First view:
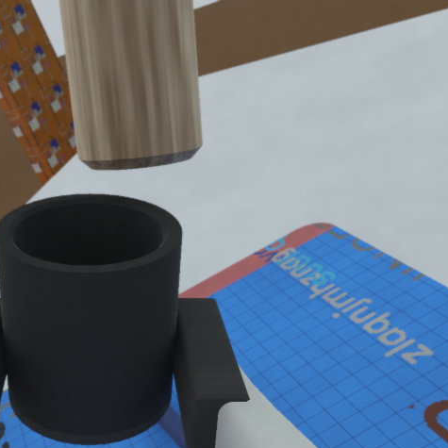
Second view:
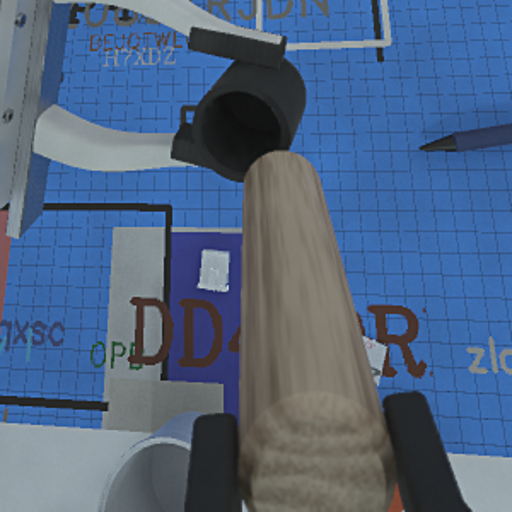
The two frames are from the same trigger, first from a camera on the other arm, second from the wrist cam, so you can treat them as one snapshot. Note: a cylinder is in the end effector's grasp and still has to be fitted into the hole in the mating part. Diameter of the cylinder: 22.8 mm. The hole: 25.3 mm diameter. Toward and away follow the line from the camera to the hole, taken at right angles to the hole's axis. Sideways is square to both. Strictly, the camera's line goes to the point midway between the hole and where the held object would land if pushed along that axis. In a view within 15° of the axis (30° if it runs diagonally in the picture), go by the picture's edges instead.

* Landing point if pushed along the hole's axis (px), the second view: (285, 177)
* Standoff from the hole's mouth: 6.0 mm
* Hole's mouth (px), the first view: (88, 228)
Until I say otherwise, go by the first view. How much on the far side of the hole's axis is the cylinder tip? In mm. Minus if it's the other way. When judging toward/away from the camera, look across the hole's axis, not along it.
+16.2
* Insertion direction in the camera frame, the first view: [0.00, 0.87, 0.50]
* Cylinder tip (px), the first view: (140, 162)
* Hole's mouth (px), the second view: (240, 133)
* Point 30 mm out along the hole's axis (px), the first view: (86, 38)
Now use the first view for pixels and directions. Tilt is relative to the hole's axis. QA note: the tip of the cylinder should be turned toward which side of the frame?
Left
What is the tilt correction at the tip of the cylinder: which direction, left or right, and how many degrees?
Left, 7°
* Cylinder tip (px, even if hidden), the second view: (281, 187)
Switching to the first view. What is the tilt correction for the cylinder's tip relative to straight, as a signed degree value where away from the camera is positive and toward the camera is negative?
+13°
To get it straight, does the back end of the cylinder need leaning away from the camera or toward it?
Toward the camera
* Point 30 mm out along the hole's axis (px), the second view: (210, 182)
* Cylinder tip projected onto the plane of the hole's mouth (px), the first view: (140, 192)
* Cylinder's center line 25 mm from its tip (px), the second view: (287, 233)
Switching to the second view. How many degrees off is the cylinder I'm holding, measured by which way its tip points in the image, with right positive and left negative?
-11°
